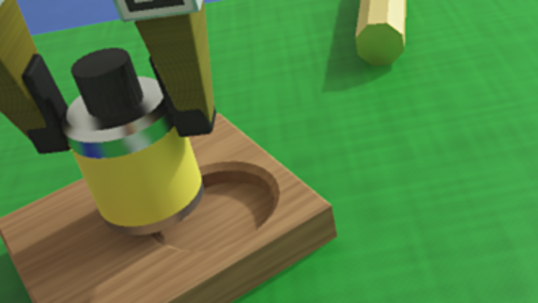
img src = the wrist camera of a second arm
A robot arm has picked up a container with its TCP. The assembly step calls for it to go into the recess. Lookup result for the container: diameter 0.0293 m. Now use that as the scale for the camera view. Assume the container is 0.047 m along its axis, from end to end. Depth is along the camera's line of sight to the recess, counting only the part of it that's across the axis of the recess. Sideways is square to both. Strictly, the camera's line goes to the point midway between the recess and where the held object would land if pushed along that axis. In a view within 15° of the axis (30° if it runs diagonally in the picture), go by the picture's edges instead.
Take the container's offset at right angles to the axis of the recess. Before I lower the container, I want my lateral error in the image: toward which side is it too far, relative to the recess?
The left.
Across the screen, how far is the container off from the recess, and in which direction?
15.5 mm to the left
